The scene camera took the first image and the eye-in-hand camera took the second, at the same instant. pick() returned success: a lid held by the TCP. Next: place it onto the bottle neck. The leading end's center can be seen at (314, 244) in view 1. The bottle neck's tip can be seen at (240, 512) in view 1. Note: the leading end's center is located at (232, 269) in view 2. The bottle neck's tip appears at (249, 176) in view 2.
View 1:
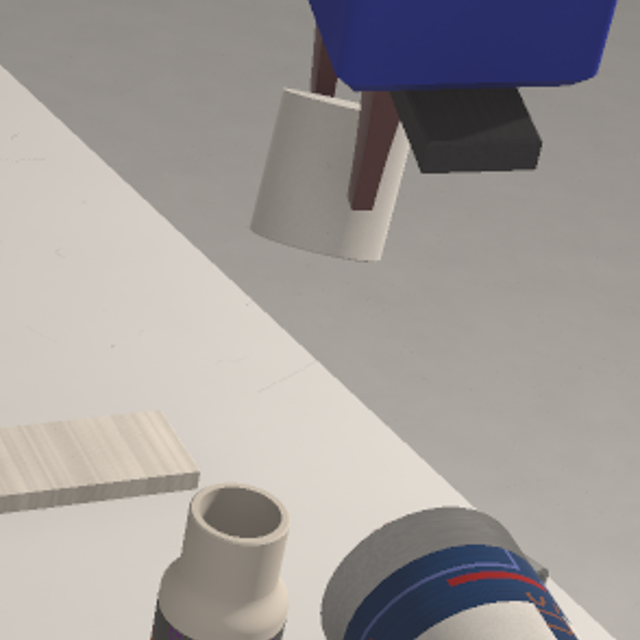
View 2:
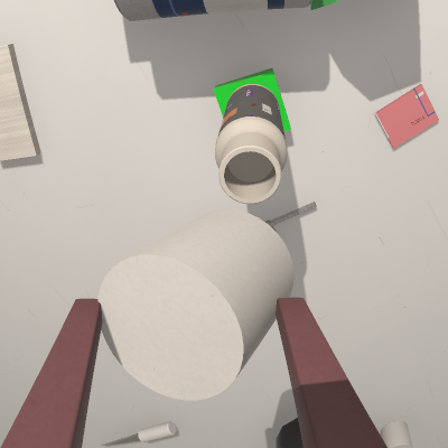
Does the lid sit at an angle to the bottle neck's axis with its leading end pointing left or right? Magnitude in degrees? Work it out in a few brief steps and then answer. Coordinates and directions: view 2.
Leading end at (232, 269)
20 mm back along its center line: (186, 313)
If it were straight, that would be at (224, 337)
The difference has a component of 40.6 px left
At about 6.12 px/mm, that's 40.6 / 6.12 = 6.6 mm
Its back end leans asin(6.6 / 20) = 19° that way, so its leading end points right
=> right, 19°
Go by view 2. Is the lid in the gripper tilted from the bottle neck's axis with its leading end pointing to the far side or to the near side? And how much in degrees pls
far side, 10°
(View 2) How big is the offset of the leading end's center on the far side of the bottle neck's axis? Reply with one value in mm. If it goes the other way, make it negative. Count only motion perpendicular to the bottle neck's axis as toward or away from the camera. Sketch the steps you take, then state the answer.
View 2: leading end at (232, 269), bottle neck at (249, 176)
View 1: leading end at (314, 244), bottle neck at (240, 512)
Let g be the gap along the axis, d the offset away from view 2's camera, and s the offset to the right in view 2
s ≈ -2.4 mm
In view 2 it looks 19.0 mm out along the axis: 0.38 g + 0.92 d + 0.02 s = 19.0
In view 1 it looks 52.5 mm out along the axis: 0.81 g - 0.18 d - 0.56 s = 52.5
Solving: g = 62.1 mm, d = -4.9 mm
=> -4.9
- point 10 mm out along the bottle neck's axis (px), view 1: (247, 473)
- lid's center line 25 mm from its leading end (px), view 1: (346, 115)
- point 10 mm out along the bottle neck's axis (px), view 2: (249, 188)
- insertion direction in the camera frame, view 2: [0.17, -0.32, 0.93]
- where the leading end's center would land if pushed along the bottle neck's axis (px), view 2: (243, 161)
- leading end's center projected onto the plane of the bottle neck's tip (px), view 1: (262, 505)
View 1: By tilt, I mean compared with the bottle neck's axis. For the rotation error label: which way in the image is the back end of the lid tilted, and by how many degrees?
Right, 3°
